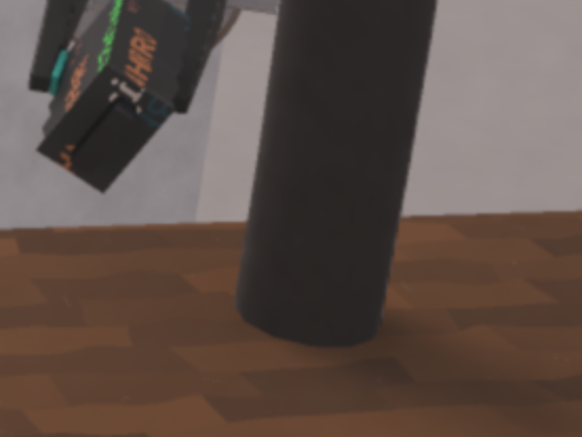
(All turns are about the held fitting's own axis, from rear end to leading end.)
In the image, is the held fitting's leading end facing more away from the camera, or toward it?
Toward

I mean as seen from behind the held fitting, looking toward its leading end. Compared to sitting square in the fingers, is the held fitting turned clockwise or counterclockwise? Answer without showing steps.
Counterclockwise

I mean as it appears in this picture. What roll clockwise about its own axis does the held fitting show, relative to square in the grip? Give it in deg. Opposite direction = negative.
+28

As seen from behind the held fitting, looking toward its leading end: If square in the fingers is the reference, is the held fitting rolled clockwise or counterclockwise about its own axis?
Counterclockwise
